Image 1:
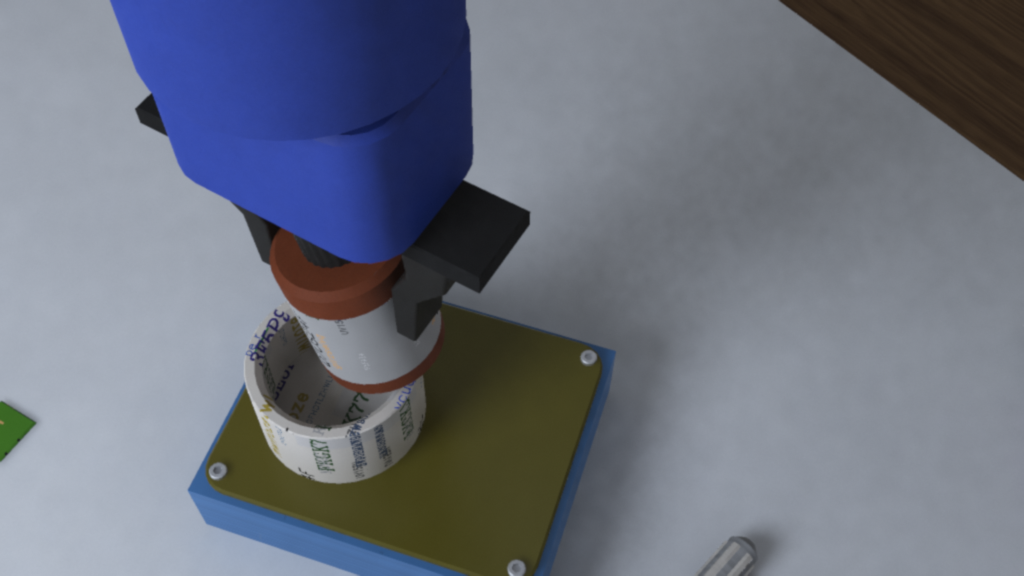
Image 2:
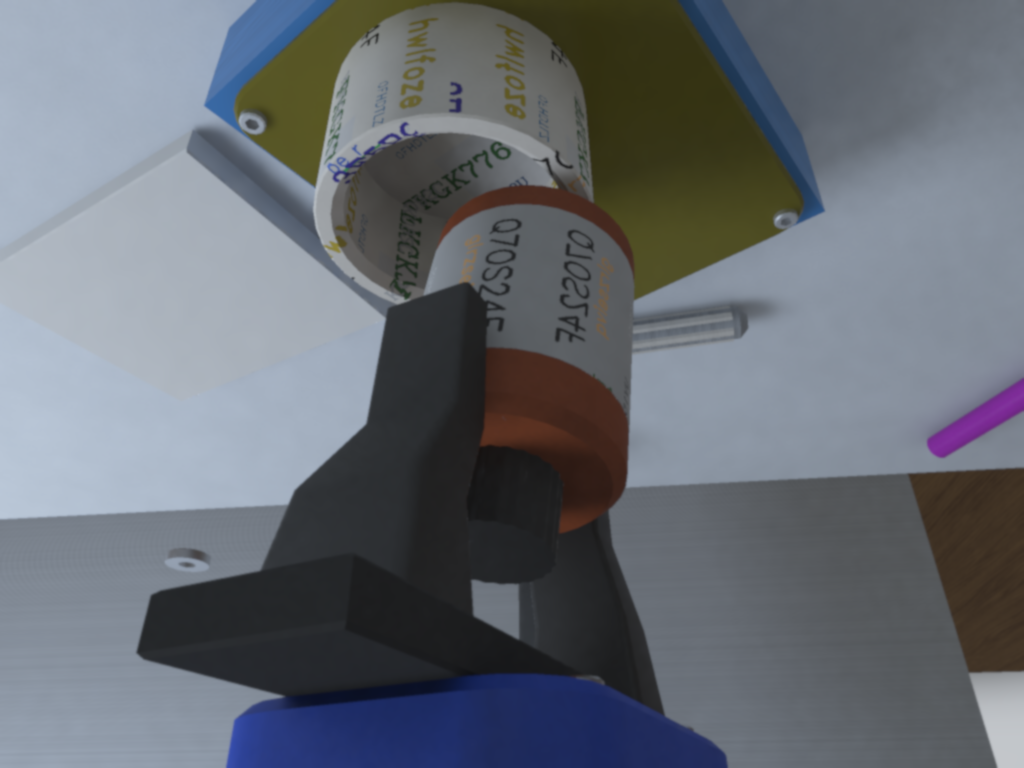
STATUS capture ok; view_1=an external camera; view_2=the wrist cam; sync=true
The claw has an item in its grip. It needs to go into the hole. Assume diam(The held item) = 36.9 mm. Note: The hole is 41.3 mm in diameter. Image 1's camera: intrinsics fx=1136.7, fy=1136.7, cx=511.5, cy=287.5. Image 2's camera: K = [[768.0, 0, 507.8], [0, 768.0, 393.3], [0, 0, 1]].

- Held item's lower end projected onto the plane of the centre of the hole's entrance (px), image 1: (385, 347)
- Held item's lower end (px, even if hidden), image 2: (535, 261)
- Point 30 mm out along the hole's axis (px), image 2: (448, 365)
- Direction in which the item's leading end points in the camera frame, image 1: [0.16, 0.57, 0.80]
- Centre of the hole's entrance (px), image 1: (332, 359)
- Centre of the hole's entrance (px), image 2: (455, 231)
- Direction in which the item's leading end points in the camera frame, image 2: [0.13, -0.77, 0.63]

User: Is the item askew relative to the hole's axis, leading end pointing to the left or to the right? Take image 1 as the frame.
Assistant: Right

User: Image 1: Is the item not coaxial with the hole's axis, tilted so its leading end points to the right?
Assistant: Yes
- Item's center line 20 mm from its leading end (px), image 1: (366, 303)
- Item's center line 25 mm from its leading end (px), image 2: (520, 359)
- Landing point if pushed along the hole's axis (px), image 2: (535, 249)
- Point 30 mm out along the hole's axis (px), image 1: (318, 303)

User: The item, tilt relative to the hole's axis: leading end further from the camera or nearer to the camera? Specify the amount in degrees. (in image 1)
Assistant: 5 degrees nearer
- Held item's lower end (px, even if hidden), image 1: (384, 342)
